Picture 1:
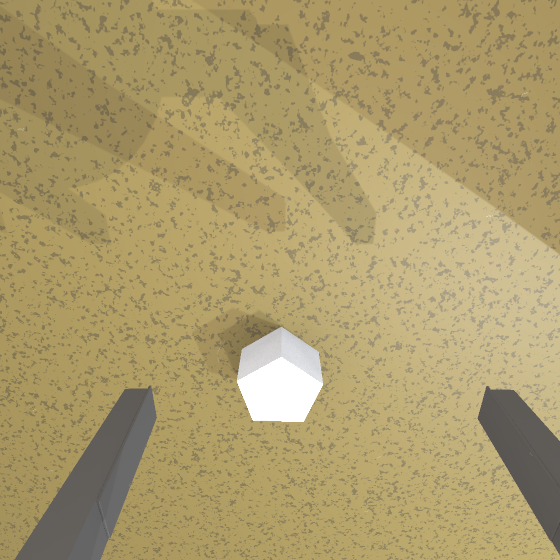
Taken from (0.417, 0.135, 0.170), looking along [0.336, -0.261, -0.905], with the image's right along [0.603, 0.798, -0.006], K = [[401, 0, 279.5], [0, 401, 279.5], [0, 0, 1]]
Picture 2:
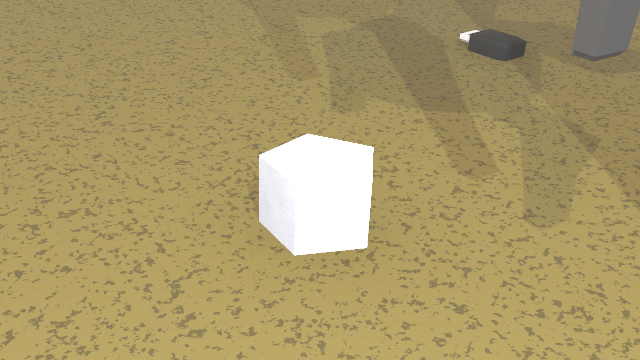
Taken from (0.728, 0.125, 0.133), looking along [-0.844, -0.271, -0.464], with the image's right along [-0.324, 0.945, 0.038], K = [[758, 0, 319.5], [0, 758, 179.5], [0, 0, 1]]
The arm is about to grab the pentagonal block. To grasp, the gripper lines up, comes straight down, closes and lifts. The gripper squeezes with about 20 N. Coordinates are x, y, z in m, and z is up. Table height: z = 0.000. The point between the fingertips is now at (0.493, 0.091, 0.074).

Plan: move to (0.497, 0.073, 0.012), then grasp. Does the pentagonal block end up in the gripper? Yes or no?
No
